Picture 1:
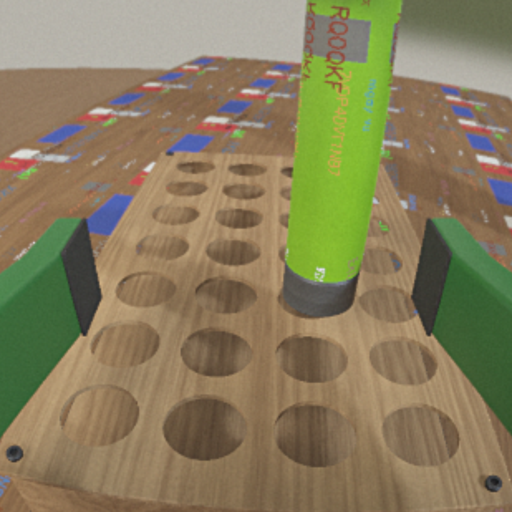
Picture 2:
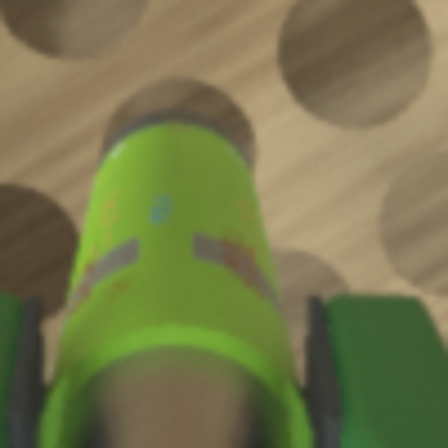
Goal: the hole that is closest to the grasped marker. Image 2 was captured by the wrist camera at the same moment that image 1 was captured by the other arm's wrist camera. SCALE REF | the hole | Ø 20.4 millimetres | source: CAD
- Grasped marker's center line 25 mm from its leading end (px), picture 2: [174, 235]
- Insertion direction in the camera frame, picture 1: [-0.04, 0.84, 0.54]
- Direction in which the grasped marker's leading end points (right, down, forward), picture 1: [-0.05, 0.84, 0.54]
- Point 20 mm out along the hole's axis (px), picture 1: [320, 300]
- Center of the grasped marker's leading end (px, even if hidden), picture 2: [174, 183]
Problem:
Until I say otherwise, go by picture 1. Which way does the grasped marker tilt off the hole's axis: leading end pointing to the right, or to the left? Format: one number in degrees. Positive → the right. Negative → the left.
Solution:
0
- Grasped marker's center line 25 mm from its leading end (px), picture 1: [330, 208]
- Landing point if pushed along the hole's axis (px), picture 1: [309, 356]
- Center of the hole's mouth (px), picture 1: [312, 356]
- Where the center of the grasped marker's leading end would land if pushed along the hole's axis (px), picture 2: [174, 150]
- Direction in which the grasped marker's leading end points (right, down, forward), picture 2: [0.00, -0.36, 0.93]
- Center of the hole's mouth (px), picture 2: [179, 155]
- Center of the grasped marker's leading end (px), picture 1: [317, 296]
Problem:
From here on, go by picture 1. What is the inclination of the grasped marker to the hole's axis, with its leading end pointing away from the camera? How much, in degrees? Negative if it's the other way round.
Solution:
0
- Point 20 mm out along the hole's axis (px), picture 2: [179, 187]
